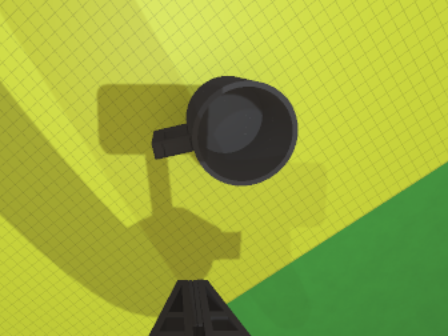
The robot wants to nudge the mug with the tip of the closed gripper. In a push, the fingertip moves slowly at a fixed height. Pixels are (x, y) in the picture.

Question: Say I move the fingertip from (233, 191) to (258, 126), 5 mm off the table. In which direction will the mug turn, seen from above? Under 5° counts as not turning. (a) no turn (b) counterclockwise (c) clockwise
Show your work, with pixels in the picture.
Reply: In the picture, it goes mostly up.
The center of mass is at (224, 125). Projected to the push's height, it's at (219, 119).
The push's line passes right of the center of mass.
Pushing up, right of the center of mass, turns it counterclockwise.
Answer: b
